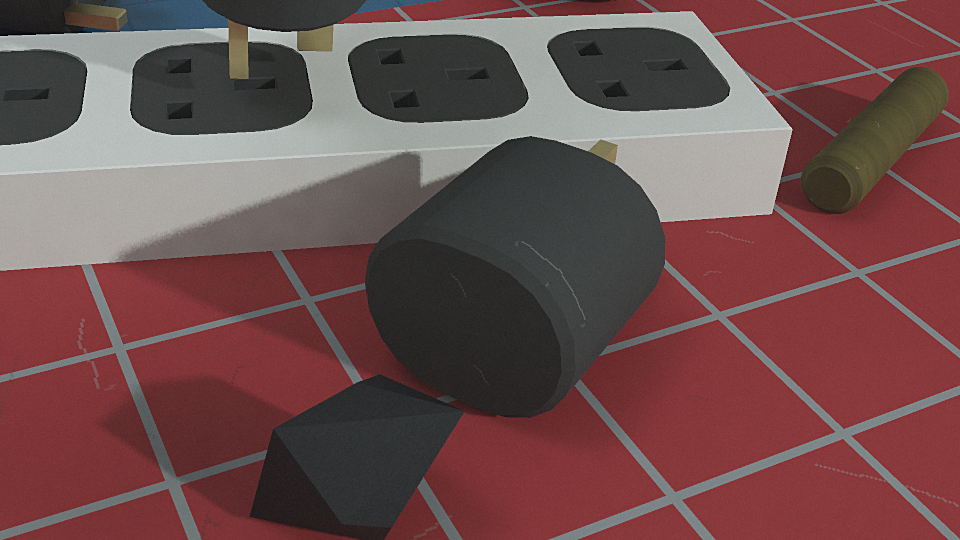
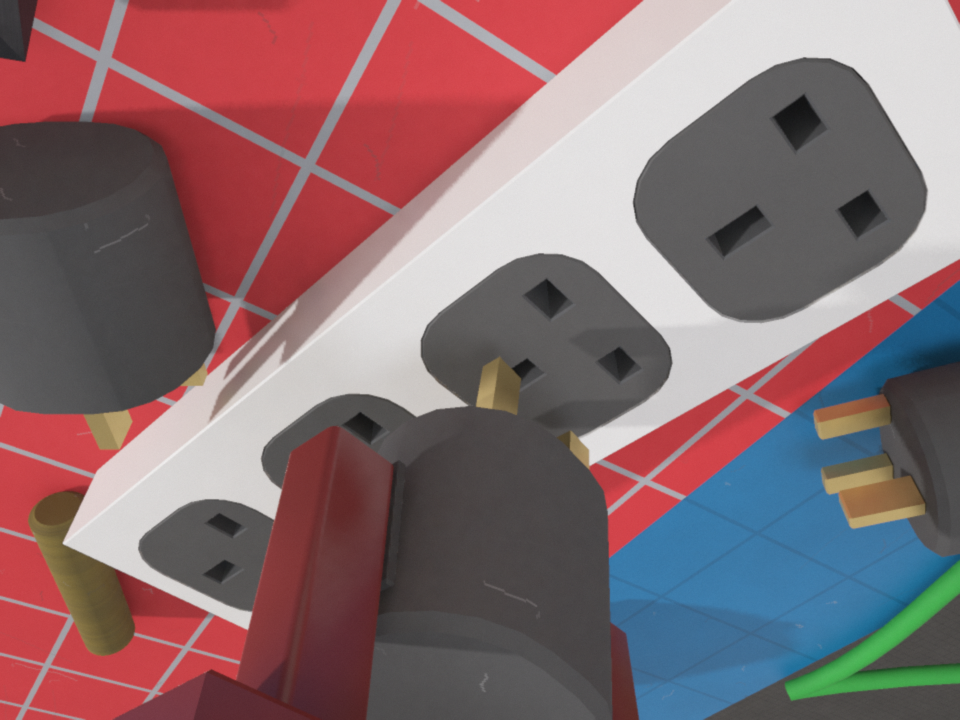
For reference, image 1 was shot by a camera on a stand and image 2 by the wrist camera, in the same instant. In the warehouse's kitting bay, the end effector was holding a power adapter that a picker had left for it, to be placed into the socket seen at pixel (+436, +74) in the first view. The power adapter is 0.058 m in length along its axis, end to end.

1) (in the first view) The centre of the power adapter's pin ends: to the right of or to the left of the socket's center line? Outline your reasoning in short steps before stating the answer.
Tip at [281, 46], socket at [436, 74]
Gap along the axis ≈ 8.0 mm
Pushed straight in, it lands at [283, 78]
Its miss has a component of 153.1 px to the left
Scale that way ≈ 4.25 px/mm
Offset = 153.1 / 4.25 = 36.0 mm
Answer: Left

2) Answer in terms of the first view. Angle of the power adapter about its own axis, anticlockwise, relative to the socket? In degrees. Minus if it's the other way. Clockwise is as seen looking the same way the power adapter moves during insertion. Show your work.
Across its tip, its midline runs from [230, 45] to [331, 48]
Matched to the socket, that would run from [230, 47] to [331, 46]
So it's rolled about 3° clockwise
Answer: -3

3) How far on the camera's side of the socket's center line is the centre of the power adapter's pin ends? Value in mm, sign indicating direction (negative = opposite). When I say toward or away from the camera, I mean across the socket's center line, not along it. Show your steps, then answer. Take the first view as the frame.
The first view: tip at [281, 46], socket at [436, 74]
The second view: tip at [499, 428], socket at [374, 473]
Let g be the gap along the axis, d the offset away from the first view's camera, and s the offset to the right in the first view
s ≈ -36.0 mm
In the first view it looks 4.9 mm out along the axis: 0.89 g + 0.45 d + 0.03 s = 4.9
In the second view it looks 23.3 mm across the axis (right is positive): 0.72 d - 0.7 s = 23.3
Solving: g = 8.1 mm, d = -2.6 mm
Answer: 2.6

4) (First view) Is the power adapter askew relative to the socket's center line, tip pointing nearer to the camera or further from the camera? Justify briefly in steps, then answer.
Tip at [281, 46]
10 mm back along its center line: [281, 8]
If it were straight, that would be at [279, 6]
The difference has a component of 2.0 px nearer to the camera
At about 1.84 px/mm, that's 2.0 / 1.84 = 1.1 mm
Its rear end leans asin(1.1 / 10) = 6° that way, so its tip points further from the camera
Answer: Further
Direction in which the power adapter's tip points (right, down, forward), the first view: [-0.12, 0.73, 0.67]
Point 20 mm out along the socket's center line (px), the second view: [364, 548]
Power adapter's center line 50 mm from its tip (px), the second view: [468, 659]
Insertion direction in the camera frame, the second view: [0.00, -0.66, 0.75]
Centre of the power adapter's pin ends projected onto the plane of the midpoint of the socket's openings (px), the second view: [498, 399]

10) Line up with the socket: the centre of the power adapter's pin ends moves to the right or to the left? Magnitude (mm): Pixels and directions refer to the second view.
Left, 25.7 mm

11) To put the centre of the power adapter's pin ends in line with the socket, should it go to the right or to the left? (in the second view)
Left
